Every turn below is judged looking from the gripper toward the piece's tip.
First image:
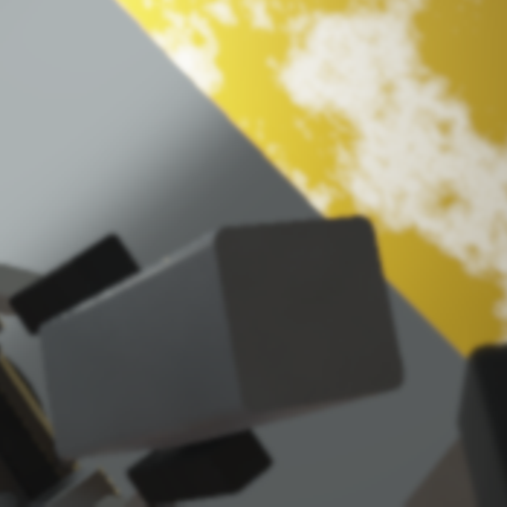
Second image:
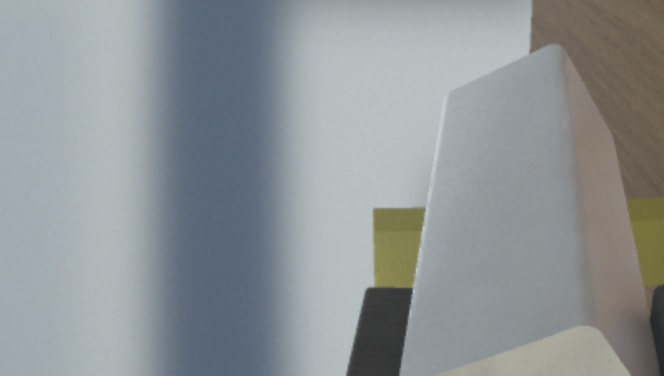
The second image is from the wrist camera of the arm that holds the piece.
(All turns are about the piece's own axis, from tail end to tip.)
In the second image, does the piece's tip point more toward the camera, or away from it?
away

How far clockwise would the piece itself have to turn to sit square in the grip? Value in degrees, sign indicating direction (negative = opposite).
27
